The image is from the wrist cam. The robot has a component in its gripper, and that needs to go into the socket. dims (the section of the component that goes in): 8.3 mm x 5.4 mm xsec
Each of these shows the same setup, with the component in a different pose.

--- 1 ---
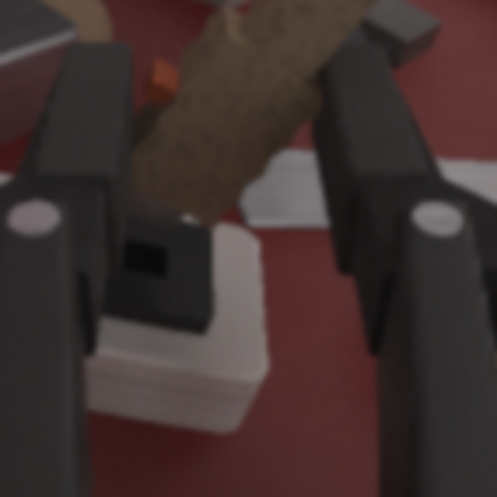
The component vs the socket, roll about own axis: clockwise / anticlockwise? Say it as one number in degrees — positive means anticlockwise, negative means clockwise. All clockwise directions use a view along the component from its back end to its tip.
0
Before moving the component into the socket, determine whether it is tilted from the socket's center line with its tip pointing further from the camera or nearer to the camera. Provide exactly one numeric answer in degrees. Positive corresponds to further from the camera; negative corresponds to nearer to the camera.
-4
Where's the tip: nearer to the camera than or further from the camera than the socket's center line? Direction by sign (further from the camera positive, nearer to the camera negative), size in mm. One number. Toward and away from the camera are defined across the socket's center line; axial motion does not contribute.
1
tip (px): [142, 211]
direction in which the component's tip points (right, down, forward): [-0.56, 0.70, 0.44]

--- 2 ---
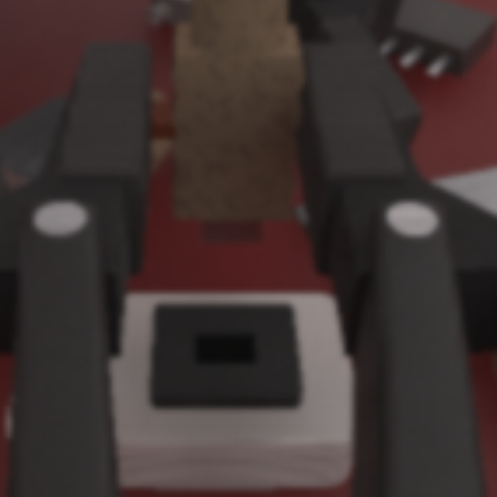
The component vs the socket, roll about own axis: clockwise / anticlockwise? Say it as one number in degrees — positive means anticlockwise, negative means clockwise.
0
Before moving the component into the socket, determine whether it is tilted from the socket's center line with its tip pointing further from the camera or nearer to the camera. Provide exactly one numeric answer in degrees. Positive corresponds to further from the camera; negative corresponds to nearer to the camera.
0
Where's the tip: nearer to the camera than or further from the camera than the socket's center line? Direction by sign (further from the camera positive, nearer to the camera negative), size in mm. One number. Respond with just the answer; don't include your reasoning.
0
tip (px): [230, 231]
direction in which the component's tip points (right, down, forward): [0.01, 0.85, 0.53]

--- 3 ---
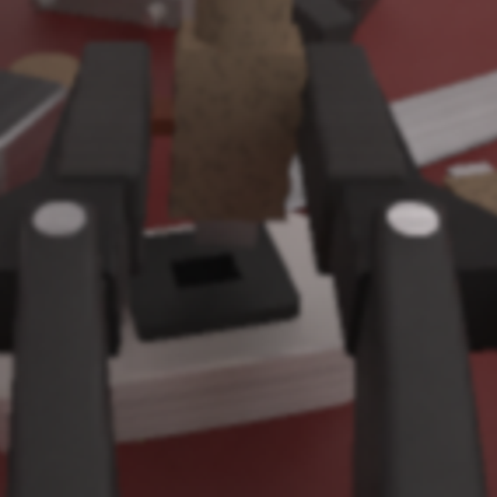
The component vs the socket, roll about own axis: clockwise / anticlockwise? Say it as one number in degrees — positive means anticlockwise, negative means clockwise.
-12
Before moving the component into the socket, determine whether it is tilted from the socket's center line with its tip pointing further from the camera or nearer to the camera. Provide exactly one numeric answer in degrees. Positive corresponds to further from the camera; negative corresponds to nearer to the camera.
1
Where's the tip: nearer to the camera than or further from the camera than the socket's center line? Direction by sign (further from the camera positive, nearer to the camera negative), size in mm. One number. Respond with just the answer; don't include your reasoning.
-1
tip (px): [224, 235]
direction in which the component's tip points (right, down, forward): [-0.04, 0.87, 0.49]

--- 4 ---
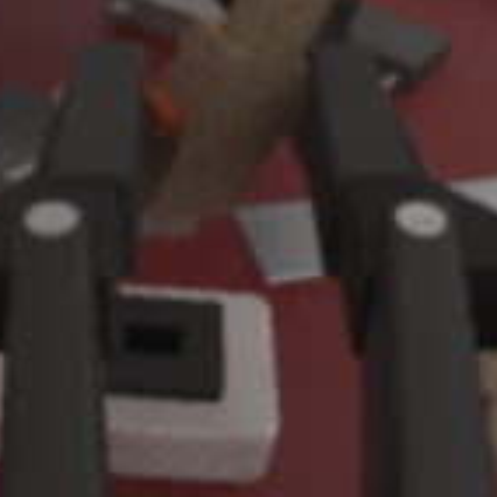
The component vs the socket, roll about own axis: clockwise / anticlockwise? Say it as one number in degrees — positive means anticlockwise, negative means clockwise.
30
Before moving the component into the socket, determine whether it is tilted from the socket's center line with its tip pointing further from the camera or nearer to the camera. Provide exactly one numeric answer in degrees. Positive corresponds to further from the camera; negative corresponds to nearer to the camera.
-4
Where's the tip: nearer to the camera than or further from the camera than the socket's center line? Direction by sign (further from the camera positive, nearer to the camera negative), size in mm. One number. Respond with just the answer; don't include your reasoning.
-5
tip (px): [158, 223]
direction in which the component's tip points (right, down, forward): [-0.42, 0.79, 0.45]

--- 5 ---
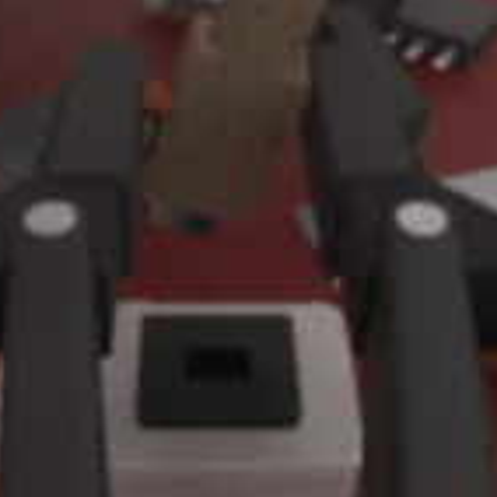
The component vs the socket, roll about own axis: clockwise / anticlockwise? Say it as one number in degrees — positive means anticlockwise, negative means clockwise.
-3
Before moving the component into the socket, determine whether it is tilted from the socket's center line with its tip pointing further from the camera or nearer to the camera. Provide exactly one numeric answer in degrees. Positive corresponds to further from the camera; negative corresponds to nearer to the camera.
6
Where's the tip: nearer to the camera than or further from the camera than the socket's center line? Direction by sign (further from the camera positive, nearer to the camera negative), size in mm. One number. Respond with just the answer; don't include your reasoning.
11
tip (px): [179, 217]
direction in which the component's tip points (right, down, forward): [-0.29, 0.75, 0.60]

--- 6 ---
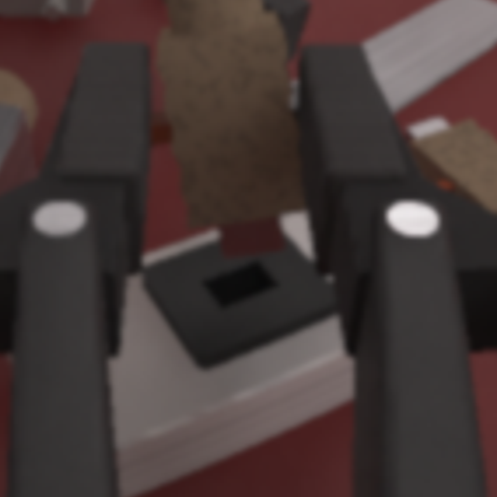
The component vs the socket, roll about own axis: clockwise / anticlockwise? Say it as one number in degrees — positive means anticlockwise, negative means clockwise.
-27
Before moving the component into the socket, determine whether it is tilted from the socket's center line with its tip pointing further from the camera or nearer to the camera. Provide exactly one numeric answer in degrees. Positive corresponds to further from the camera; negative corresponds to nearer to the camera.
-16
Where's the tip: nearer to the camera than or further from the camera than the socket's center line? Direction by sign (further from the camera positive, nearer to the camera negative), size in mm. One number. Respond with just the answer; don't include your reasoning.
-4
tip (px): [253, 246]
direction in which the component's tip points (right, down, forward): [0.17, 0.95, 0.27]

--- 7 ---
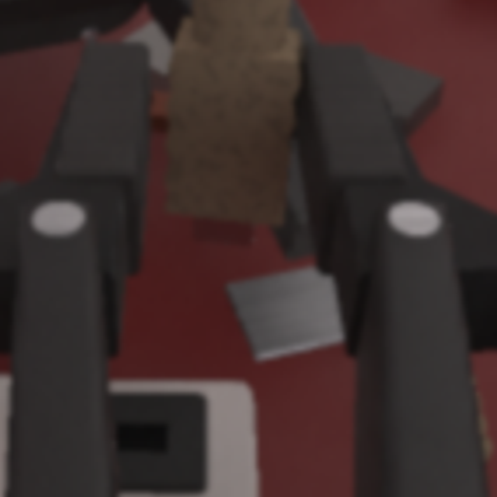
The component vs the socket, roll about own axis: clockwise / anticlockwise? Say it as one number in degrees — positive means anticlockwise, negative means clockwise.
-9
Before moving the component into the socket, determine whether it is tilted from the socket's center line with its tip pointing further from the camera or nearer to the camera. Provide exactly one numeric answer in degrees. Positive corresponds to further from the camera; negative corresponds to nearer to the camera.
-1
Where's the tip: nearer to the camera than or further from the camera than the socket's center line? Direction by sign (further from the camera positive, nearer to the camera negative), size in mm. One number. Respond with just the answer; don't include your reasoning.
1
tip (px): [224, 232]
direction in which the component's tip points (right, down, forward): [-0.03, 0.85, 0.52]

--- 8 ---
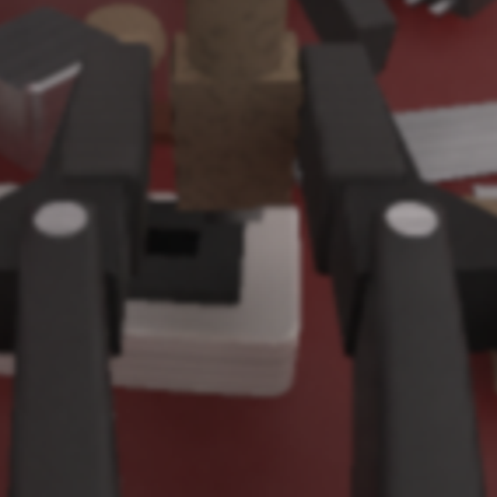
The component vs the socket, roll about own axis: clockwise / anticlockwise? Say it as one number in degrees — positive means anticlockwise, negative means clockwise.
5
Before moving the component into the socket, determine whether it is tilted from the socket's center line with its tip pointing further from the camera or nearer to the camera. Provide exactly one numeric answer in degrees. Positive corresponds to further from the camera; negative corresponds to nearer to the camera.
14
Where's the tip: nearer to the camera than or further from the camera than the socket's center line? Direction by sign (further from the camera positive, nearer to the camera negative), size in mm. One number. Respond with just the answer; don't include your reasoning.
-2
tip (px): [233, 208]
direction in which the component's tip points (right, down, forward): [0.04, 0.69, 0.73]
